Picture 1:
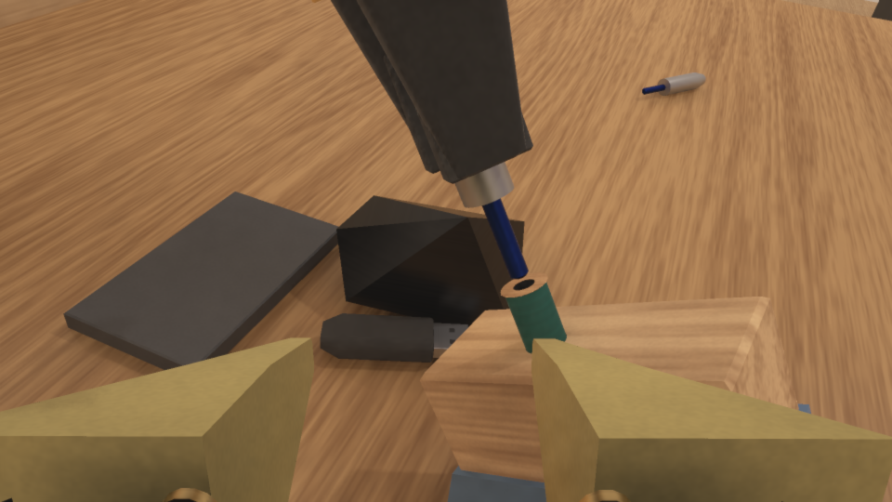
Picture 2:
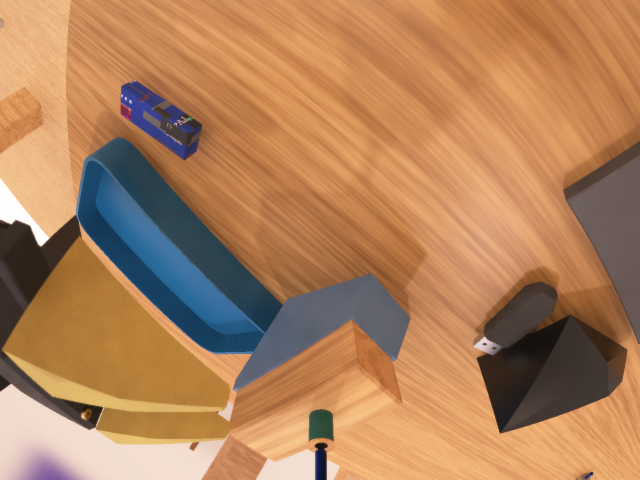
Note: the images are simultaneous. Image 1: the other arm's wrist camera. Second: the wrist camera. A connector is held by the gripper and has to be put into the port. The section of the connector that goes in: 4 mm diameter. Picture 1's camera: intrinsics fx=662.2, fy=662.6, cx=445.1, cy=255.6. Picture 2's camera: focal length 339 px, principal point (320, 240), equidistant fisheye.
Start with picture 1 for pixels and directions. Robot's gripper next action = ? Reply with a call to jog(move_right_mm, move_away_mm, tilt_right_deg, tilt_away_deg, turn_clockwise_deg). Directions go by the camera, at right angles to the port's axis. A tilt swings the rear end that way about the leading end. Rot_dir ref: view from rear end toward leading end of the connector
jog(0.1, 0.1, 0, 0, 0)
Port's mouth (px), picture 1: (524, 284)
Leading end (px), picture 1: (520, 276)
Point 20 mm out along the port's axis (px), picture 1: (489, 196)
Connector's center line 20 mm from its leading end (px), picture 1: (485, 186)
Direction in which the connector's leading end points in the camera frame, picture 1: [0.37, 0.88, 0.30]
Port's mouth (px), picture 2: (321, 445)
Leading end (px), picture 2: (320, 450)
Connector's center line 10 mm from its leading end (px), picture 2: (320, 474)
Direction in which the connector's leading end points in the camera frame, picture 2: [0.00, -0.37, 0.93]
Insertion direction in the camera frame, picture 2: [0.00, -0.37, 0.93]
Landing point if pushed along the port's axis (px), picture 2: (320, 445)
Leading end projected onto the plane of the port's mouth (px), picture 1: (523, 285)
